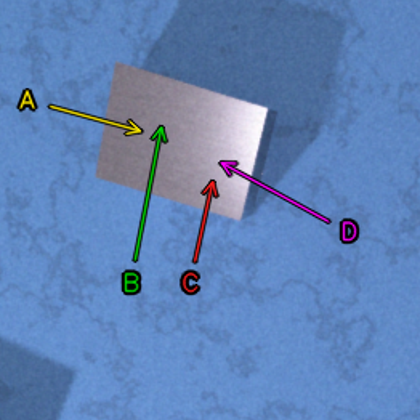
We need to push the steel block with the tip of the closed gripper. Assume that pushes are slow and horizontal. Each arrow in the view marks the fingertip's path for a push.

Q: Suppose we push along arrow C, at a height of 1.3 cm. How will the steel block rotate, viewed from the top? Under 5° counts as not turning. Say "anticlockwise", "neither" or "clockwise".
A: anticlockwise

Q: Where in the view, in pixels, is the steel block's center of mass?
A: [189, 143]

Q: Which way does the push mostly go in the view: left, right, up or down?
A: up

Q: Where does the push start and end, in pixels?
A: From [194, 261] to [212, 181]
